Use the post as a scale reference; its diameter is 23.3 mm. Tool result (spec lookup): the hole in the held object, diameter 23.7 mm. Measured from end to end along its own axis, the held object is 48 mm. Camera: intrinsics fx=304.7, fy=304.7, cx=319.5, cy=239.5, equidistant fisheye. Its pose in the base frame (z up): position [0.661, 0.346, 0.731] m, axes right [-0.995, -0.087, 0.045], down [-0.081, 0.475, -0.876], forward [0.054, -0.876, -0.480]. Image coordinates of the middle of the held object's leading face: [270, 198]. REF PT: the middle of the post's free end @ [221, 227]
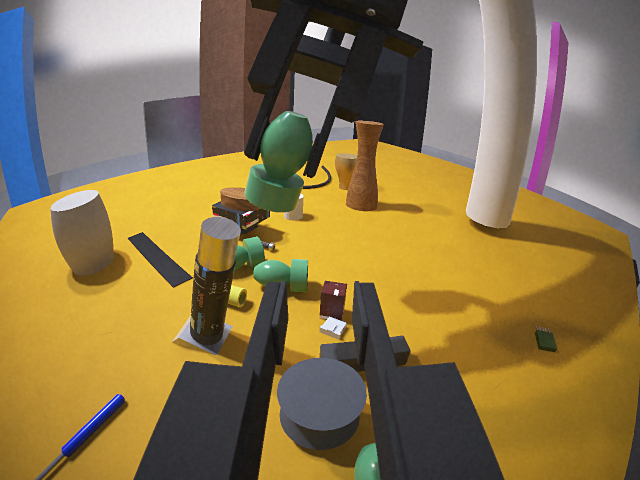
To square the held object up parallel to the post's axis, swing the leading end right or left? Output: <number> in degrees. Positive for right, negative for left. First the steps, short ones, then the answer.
Leading end at [270, 198]
30 mm back along its center line: [285, 147]
If it were straight, that would be at [285, 147]
The difference has a component of 0.2 px right
At about 1.97 px/mm, that's 0.2 / 1.97 = 0.1 mm
Its rear end leans asin(0.1 / 30) = 0° that way
Final answer: 0

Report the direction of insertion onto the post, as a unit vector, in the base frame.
[0.28, -0.02, -0.96]

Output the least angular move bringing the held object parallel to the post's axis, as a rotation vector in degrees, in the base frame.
[0, 0, 0]

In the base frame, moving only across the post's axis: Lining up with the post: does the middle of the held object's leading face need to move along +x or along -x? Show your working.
Move right ≈ -23.5 mm, along [-0.94, -0.20, -0.27]
Move to the far side ≈ -1.5 mm, along [0.19, -0.98, 0.08]
x: -23.5 × -0.94 + -1.5 × 0.19 = 21.8 mm
Final answer: +x

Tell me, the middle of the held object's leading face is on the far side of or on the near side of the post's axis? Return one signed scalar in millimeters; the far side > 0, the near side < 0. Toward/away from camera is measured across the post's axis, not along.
1.5

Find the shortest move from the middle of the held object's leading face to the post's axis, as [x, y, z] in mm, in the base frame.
[21.8, 6.3, 6.2]

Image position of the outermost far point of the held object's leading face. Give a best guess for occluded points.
[271, 187]

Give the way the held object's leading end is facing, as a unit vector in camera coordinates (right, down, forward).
[-0.32, 0.81, 0.49]

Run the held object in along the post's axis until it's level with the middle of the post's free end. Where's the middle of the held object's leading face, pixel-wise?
[260, 235]
